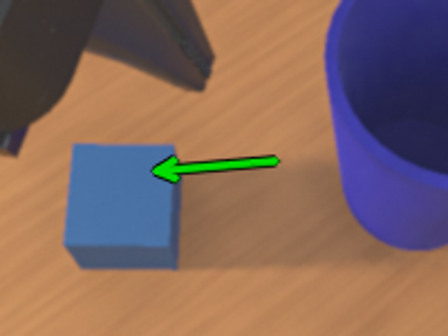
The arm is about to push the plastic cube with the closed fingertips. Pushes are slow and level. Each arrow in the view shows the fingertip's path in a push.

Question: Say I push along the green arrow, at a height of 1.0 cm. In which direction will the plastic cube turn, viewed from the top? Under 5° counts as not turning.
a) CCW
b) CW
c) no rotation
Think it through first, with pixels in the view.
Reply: The push goes from (274, 161) to (157, 171).
In the view, it goes mostly left.
The center of mass is at (126, 208). Projected to the push's height, it's at (128, 213).
The push's line passes above the center of mass.
Pushing left, above the center of mass, turns it counterclockwise.
Answer: a
